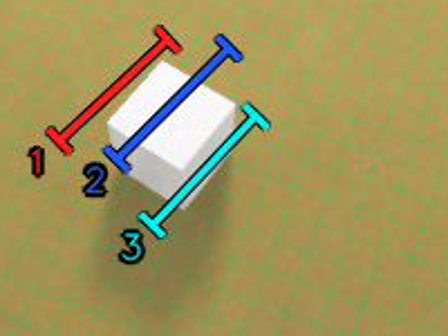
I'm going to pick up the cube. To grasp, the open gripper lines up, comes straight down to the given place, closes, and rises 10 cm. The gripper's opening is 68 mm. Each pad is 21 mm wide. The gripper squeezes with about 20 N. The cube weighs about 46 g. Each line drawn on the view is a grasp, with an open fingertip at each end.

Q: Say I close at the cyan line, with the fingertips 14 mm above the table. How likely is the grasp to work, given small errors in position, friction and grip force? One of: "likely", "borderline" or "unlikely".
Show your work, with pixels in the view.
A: Open fingertips: (152, 225) and (255, 116)
Way in: clear.
The fingers overlap it by 23 mm from their tips.
Width at the pads: 37 mm
Once gripped, the pads press on it head-on.
Weight: about 46 g
Center of mass: (173, 136), 16 mm horizontally from the middle of where it's gripped
The pads can hold that.
Answer: likely
